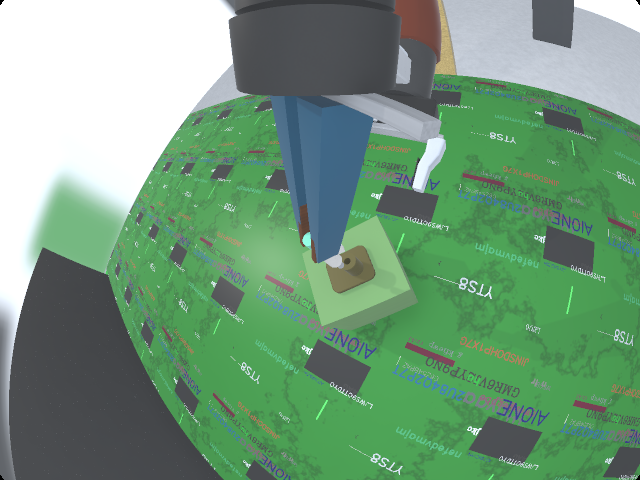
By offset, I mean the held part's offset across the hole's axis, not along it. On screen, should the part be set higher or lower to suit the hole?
higher

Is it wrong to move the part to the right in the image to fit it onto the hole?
No

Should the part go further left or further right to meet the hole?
right

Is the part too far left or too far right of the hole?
left
